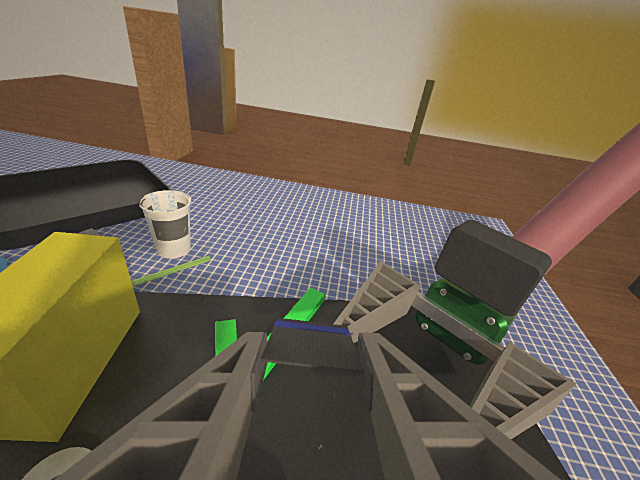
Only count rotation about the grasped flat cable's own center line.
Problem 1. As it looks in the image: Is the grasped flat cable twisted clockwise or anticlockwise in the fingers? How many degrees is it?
Clockwise, 7°
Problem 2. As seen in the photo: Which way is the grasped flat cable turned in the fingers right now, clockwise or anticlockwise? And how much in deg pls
Clockwise, 7°
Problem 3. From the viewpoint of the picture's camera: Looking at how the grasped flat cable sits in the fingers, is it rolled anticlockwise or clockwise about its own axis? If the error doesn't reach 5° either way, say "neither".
Clockwise
